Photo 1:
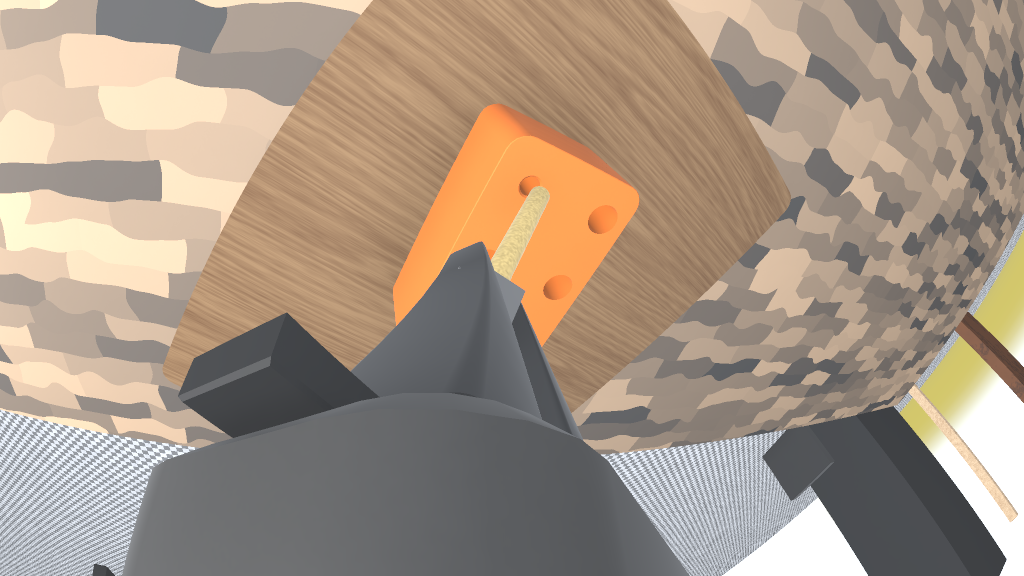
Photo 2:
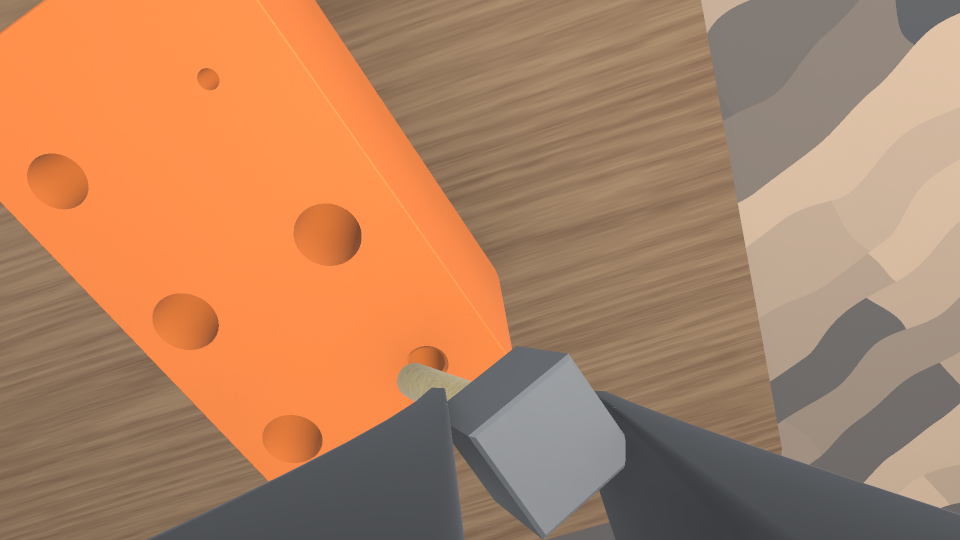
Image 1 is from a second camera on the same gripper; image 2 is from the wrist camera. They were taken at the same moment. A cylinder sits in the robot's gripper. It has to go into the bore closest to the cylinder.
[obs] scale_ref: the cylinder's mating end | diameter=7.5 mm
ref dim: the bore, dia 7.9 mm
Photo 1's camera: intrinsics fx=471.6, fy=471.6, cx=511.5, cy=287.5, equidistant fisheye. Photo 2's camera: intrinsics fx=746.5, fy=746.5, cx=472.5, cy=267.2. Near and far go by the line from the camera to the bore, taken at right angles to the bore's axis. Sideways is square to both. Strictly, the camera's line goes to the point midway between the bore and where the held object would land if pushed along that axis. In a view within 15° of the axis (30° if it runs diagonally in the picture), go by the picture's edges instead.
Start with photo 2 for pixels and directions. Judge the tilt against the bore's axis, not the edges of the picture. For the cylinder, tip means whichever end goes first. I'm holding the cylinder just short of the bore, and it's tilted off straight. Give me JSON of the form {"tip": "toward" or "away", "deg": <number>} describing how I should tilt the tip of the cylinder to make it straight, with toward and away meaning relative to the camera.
{"tip": "toward", "deg": 28.2}

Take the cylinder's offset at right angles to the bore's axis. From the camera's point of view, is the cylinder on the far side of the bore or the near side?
The far side

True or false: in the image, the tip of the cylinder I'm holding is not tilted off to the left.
False

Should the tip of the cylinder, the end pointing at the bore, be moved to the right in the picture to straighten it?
Yes

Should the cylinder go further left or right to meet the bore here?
right

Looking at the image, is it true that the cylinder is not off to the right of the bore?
Yes
